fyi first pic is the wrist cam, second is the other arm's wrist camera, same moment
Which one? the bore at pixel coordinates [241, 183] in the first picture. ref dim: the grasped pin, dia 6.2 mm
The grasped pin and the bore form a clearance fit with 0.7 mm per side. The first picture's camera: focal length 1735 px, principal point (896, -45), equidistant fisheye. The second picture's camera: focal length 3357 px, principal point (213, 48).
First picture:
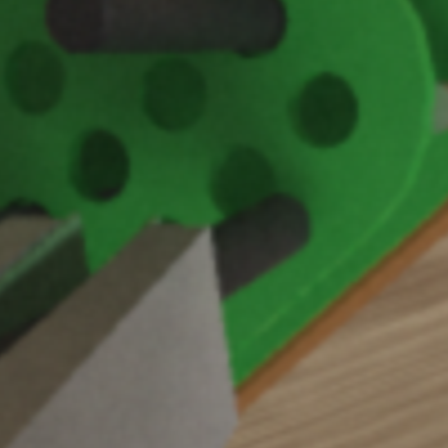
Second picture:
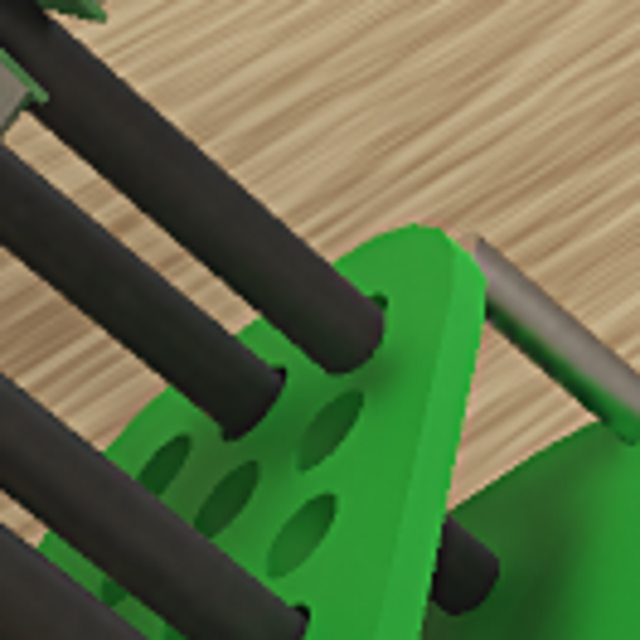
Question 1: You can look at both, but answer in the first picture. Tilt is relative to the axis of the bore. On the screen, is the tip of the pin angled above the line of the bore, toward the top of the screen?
Yes
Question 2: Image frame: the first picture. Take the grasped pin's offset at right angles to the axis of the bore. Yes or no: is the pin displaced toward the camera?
Yes
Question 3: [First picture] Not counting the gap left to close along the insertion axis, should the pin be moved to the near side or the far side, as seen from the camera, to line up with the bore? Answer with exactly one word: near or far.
far
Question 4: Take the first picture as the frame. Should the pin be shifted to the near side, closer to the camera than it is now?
No
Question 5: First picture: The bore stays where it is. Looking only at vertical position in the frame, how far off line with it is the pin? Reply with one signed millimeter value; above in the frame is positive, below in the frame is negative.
-4.8 mm
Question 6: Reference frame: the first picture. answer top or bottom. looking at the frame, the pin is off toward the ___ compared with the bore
bottom
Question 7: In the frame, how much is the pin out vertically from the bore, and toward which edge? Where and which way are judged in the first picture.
4.8 mm, toward the bottom edge
